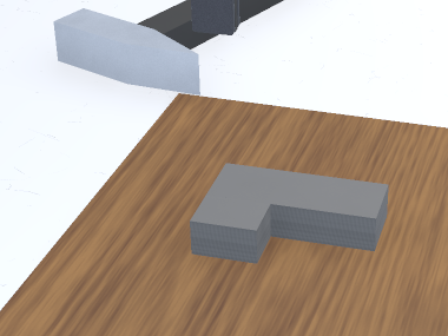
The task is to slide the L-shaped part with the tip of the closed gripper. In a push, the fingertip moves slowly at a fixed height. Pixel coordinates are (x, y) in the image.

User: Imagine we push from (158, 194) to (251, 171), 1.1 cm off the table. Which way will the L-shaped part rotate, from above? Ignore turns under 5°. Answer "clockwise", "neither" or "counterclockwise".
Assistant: clockwise

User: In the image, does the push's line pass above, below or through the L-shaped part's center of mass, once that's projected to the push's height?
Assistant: Above it

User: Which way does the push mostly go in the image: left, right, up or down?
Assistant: right
